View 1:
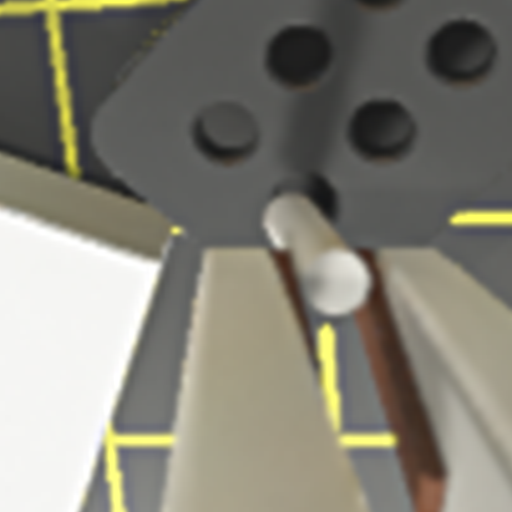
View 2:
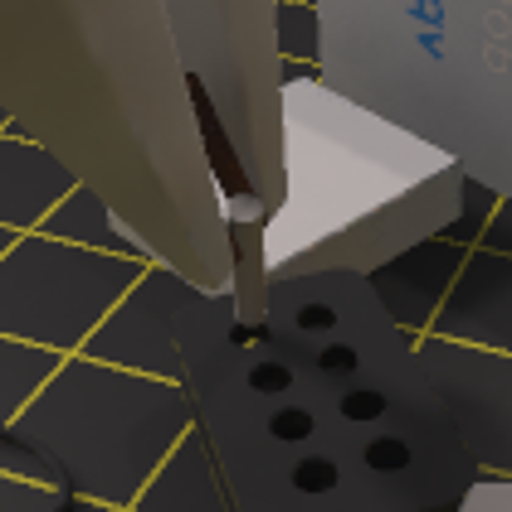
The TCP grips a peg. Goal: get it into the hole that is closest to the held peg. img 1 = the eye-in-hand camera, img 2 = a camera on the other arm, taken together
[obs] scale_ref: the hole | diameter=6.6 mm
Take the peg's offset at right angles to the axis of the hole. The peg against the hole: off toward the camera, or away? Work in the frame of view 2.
away

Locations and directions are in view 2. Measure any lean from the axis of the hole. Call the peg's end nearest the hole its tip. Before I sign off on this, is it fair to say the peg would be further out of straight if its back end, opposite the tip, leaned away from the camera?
No

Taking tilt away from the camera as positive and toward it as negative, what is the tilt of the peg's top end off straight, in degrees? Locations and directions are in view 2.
-16°

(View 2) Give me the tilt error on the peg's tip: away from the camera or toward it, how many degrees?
Away from the camera, 16°

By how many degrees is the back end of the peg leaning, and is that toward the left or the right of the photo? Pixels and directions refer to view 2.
2°, toward the right.

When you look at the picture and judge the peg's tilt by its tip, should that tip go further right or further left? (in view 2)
The tip should go further right.

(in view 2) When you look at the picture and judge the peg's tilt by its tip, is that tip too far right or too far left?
The tip is too far left.
